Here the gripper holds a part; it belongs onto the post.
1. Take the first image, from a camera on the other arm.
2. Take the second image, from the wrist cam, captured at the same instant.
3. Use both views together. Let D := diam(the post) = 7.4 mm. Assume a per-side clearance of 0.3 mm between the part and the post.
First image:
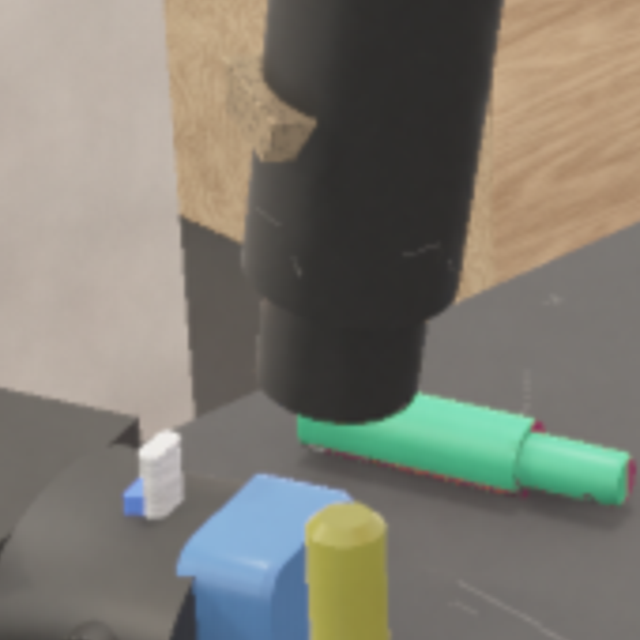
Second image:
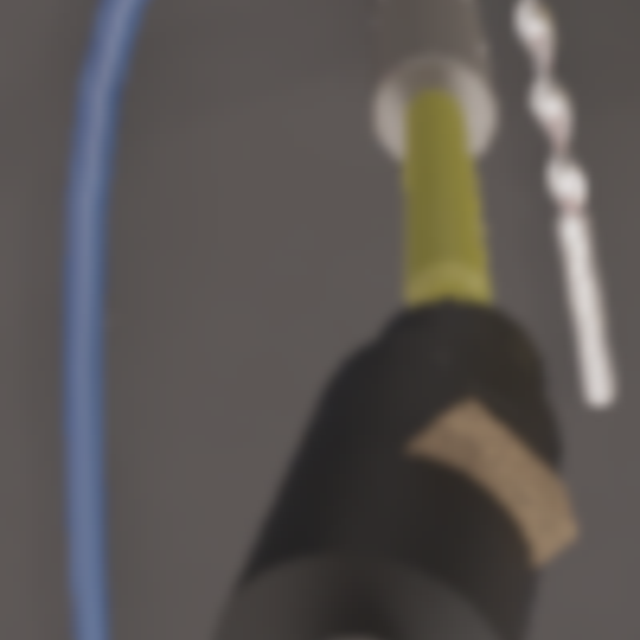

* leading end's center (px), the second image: (457, 376)
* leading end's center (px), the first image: (336, 381)
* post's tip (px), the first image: (344, 515)
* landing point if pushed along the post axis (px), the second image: (452, 304)
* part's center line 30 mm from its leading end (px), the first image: (376, 74)
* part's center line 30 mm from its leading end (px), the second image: (394, 577)
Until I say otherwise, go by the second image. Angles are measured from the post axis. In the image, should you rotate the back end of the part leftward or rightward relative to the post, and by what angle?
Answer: Rightward, 10°
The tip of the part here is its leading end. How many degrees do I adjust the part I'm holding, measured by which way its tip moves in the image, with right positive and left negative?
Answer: -10°
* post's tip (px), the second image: (449, 306)
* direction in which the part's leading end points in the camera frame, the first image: [-0.15, 0.76, 0.63]
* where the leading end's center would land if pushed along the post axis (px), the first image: (342, 515)
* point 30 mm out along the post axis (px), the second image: (461, 480)
